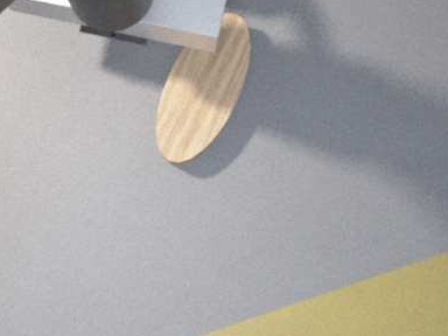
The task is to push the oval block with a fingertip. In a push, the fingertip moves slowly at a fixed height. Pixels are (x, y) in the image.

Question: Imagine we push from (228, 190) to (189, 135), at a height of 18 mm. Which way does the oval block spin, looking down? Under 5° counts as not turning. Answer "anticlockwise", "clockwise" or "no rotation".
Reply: clockwise
